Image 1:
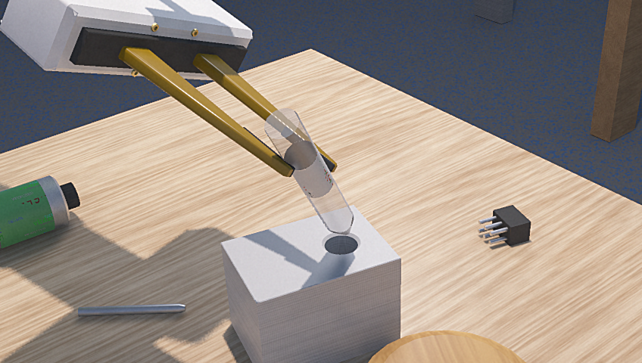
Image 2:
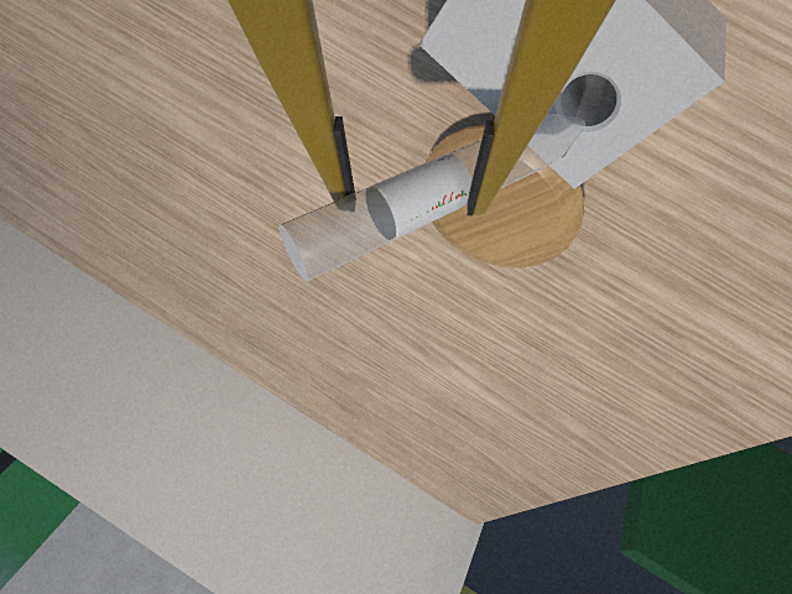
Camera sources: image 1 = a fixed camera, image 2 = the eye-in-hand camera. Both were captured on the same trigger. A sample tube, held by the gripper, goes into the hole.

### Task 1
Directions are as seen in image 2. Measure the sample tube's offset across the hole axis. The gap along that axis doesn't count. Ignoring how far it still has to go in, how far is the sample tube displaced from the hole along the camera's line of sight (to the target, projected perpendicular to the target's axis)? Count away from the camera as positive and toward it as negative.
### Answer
+3.8 mm

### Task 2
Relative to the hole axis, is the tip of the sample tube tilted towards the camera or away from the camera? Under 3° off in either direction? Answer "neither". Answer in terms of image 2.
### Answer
Towards

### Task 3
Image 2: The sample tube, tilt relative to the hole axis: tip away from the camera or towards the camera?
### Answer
Towards

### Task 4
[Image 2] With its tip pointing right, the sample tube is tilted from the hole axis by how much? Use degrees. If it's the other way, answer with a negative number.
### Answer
30
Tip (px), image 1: (346, 231)
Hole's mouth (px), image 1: (341, 242)
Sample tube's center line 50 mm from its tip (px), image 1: (322, 192)
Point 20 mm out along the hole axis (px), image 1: (340, 216)
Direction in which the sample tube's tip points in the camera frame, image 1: [0.29, 0.49, 0.82]
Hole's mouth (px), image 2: (587, 103)
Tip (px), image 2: (580, 124)
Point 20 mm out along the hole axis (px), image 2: (576, 127)
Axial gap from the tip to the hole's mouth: 9.5 mm
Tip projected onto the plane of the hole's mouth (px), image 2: (585, 112)
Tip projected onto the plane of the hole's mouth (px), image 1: (346, 244)

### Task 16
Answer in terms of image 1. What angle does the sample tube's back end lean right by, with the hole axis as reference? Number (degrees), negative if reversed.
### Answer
-15

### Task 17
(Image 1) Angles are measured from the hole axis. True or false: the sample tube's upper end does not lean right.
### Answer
true
